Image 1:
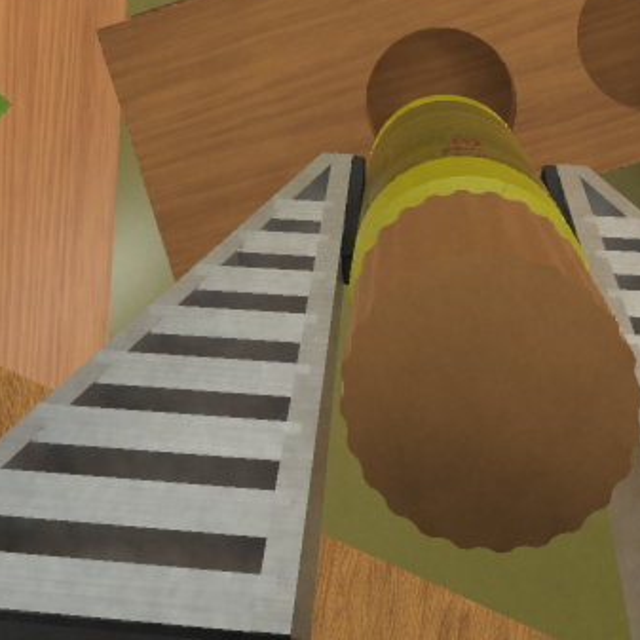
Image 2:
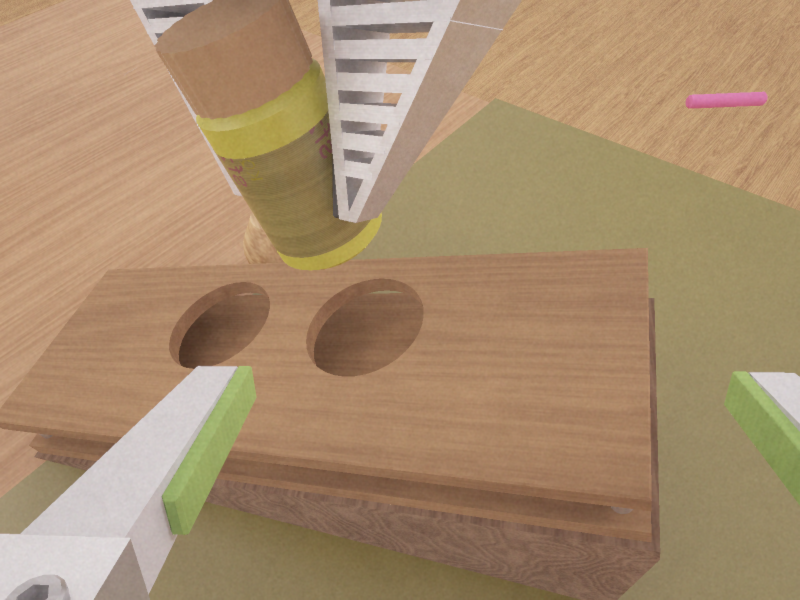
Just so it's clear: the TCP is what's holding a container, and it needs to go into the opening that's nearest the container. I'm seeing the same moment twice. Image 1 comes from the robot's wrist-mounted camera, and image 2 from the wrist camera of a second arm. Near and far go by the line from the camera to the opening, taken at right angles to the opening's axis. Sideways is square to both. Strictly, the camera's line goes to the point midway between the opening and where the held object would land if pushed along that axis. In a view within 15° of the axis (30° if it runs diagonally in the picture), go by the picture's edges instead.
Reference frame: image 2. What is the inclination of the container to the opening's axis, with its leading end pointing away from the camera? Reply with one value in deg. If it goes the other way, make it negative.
0
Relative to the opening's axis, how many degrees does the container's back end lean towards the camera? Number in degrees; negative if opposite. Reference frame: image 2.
0
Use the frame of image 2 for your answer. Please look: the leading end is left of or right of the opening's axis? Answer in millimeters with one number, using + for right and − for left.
3.6
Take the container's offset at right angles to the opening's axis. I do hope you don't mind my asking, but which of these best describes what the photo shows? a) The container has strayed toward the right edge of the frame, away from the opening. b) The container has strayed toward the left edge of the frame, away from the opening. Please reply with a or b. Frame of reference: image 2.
a
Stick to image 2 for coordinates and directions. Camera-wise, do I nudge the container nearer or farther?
nearer
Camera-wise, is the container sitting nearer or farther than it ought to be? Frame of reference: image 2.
farther
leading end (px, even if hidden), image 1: (445, 166)
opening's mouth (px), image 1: (440, 102)
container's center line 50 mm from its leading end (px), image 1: (487, 390)
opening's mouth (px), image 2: (363, 324)
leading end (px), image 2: (332, 236)
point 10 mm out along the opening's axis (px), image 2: (350, 299)
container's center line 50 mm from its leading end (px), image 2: (222, 23)
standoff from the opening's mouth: 28.9 mm
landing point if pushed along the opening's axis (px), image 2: (374, 315)
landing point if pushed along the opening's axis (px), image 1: (435, 118)
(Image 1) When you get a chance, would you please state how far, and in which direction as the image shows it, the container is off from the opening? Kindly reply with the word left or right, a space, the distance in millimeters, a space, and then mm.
left 1.9 mm
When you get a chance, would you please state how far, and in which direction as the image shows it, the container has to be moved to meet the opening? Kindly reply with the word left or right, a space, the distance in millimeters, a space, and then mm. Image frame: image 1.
right 1.9 mm
